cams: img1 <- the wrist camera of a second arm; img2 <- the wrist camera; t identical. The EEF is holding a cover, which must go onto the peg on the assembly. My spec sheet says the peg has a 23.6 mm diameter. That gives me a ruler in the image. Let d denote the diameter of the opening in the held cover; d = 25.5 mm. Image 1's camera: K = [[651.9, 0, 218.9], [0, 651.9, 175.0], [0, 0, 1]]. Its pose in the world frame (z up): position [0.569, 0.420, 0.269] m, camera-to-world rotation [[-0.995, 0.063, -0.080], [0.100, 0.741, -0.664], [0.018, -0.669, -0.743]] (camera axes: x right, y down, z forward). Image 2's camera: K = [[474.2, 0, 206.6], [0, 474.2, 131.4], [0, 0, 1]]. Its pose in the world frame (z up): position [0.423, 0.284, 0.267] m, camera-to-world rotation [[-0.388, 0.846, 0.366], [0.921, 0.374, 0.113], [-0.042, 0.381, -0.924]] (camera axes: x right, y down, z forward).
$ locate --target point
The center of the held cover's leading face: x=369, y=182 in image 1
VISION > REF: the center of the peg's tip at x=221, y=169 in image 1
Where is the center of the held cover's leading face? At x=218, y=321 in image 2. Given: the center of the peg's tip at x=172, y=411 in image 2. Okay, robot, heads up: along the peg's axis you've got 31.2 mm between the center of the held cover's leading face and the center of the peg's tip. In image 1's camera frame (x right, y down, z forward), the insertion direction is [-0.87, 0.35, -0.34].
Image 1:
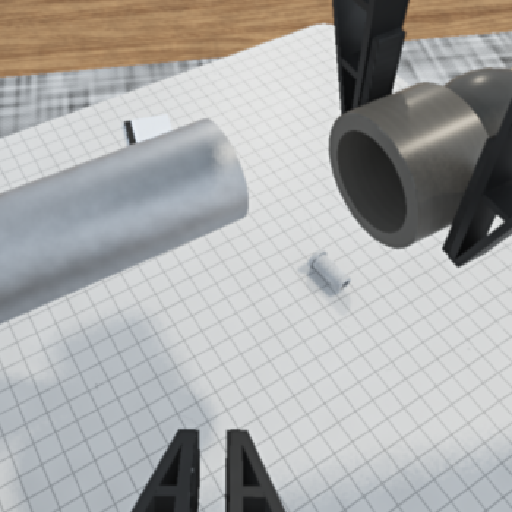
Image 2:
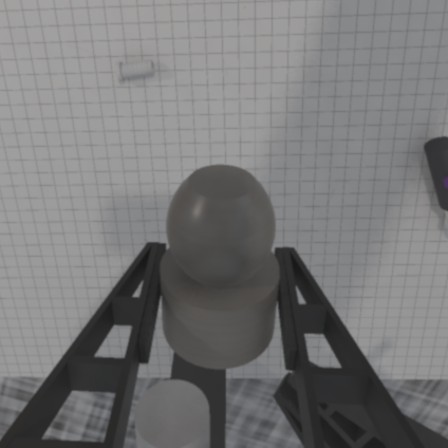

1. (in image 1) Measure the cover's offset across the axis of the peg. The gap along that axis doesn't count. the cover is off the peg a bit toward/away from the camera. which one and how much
toward, 2.9 mm
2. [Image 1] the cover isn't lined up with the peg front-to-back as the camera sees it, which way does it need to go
back, away from the camera
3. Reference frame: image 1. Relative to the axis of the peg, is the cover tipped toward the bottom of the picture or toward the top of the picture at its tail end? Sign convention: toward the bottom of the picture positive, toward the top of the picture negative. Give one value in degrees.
-1
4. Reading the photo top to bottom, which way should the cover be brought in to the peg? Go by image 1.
Toward the top
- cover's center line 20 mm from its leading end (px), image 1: x=437, y=151
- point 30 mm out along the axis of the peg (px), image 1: x=332, y=124
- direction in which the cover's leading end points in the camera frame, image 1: [-0.88, 0.37, -0.29]
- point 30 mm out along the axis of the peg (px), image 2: x=168, y=339
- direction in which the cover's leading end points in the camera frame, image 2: [-0.01, 0.91, 0.42]
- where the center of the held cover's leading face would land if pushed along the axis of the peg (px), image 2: x=218, y=394
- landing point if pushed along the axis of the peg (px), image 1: x=253, y=234
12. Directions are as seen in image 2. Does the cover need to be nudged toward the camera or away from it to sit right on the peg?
Toward it
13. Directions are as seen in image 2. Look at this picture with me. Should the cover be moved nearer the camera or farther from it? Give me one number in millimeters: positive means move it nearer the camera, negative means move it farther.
+5.3 mm
